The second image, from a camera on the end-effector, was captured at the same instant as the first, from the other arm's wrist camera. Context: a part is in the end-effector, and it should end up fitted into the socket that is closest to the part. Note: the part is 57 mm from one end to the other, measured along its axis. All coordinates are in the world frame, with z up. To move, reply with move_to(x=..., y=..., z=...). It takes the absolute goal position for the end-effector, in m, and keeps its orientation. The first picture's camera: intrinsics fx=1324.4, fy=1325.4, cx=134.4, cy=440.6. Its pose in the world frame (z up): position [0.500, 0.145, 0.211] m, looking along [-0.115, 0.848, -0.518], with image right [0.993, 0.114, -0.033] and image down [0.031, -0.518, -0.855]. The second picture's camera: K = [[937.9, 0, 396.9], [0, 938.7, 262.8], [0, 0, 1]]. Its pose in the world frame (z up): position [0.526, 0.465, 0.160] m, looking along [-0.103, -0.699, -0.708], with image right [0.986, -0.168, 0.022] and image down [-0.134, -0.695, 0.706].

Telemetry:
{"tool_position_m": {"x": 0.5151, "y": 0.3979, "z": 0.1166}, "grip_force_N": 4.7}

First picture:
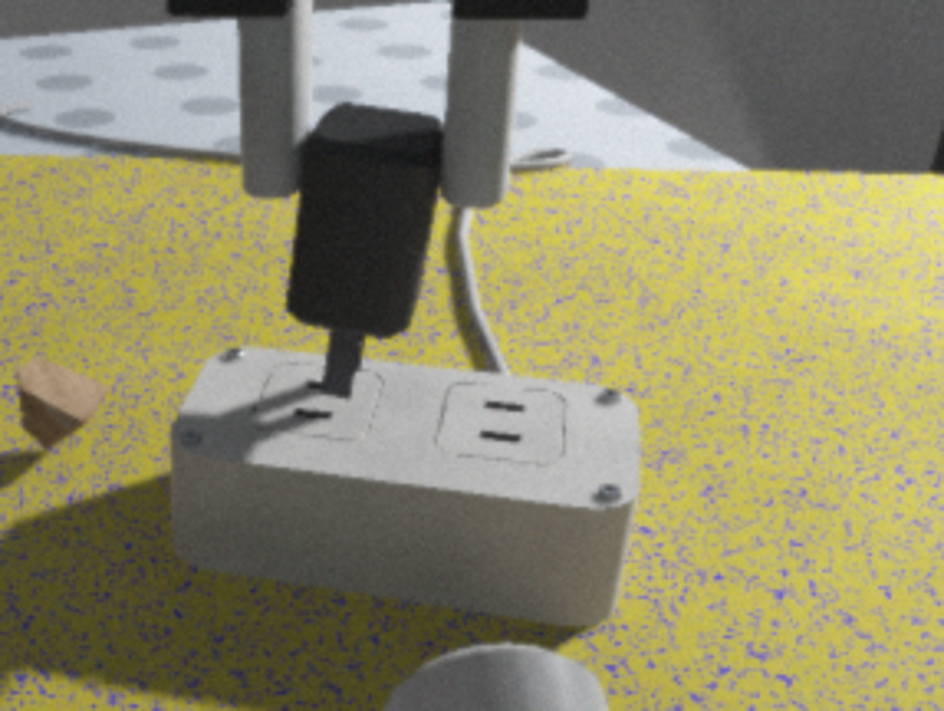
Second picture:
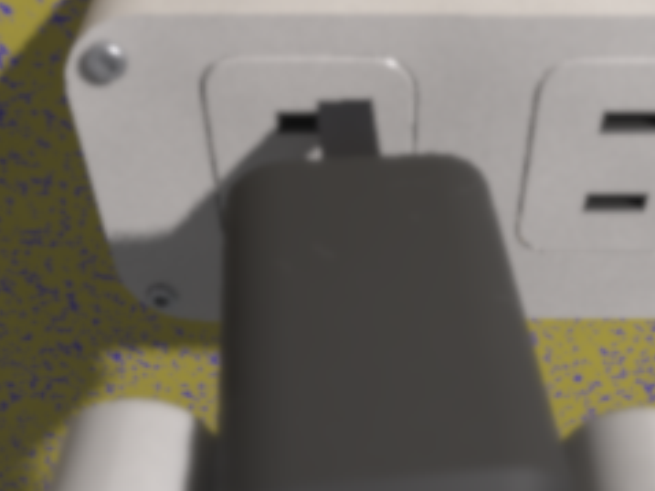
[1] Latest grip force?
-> 4.7 N
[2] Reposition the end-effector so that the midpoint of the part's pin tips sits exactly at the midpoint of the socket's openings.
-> move_to(x=0.5103, y=0.3944, z=0.1143)
